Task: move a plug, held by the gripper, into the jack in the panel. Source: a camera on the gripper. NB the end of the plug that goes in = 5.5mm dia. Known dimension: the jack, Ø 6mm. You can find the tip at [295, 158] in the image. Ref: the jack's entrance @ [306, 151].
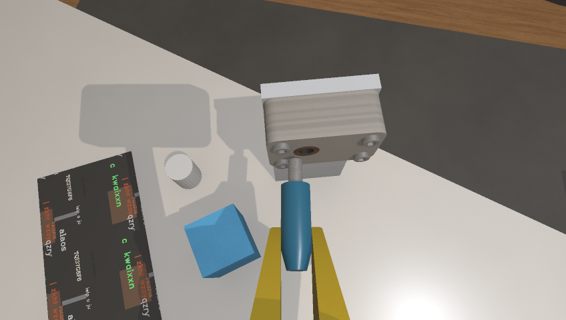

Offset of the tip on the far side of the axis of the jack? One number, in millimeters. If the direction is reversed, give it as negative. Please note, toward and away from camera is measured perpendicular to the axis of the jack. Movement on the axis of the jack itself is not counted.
2.1
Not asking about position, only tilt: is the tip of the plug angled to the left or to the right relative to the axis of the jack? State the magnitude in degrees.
5° right
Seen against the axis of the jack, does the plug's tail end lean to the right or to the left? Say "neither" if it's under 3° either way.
left
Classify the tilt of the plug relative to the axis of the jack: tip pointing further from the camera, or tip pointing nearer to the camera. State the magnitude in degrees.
4° further
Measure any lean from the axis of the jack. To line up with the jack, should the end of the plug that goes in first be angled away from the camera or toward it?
toward
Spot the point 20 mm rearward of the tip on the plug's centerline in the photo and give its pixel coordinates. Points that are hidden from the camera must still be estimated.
[295, 208]
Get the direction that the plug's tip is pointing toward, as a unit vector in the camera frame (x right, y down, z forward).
[0.00, -0.92, 0.39]
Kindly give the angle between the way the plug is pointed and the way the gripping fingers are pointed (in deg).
13
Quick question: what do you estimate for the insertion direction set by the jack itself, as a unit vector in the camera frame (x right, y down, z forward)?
[-0.08, -0.94, 0.33]
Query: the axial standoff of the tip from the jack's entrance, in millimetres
1.9
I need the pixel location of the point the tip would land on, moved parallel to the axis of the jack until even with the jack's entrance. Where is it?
[294, 154]
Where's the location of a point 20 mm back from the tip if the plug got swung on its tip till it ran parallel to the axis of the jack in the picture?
[300, 209]
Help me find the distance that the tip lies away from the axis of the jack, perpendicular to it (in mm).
5.1
